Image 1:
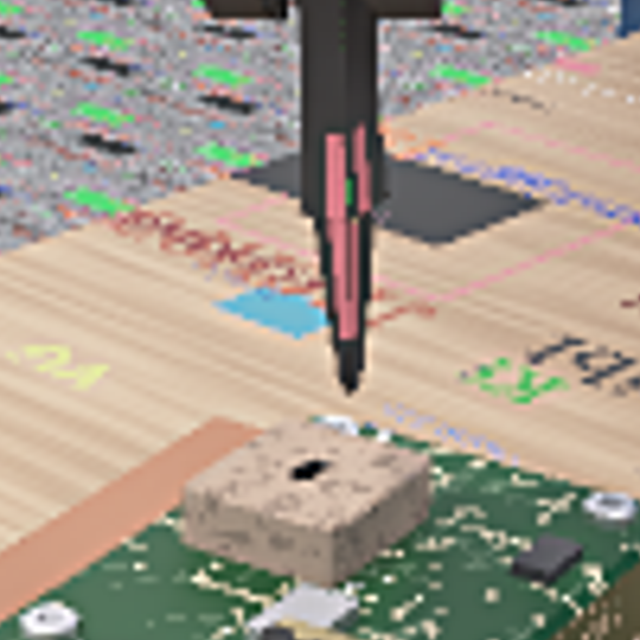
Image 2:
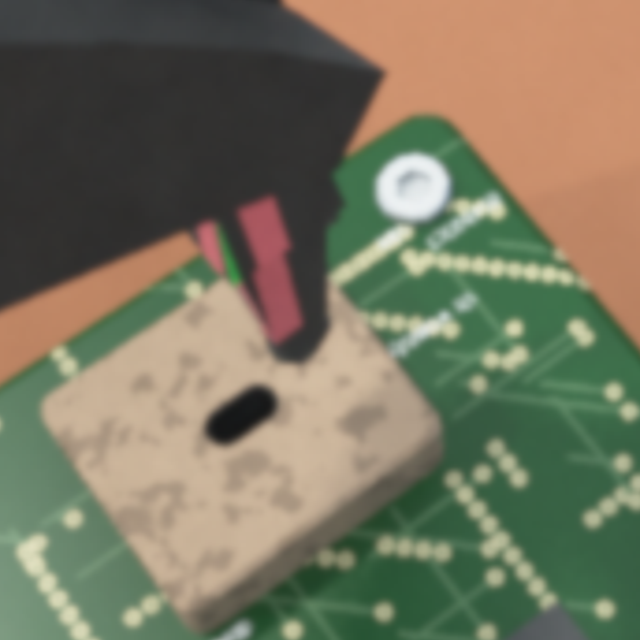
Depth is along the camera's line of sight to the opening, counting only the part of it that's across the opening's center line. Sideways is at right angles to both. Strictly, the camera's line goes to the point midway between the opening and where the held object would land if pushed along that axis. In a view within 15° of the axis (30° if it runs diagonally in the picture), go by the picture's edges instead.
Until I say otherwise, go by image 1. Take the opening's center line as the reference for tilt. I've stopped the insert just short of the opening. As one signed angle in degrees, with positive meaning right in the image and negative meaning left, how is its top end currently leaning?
-4.7°
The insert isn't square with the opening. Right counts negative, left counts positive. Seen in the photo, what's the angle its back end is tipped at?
4.7°
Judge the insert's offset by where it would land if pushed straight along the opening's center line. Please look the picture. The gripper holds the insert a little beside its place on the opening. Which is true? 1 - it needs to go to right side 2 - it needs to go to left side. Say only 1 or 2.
2
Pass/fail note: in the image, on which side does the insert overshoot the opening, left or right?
Right
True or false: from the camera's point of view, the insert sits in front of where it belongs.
False
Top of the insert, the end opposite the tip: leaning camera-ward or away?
Away
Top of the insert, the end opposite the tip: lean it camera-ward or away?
Camera-ward
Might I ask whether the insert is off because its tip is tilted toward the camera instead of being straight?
Yes
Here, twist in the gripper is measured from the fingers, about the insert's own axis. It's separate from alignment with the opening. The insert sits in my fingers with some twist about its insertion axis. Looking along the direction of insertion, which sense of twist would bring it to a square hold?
Counterclockwise
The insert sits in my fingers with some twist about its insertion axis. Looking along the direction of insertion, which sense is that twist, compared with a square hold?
Clockwise
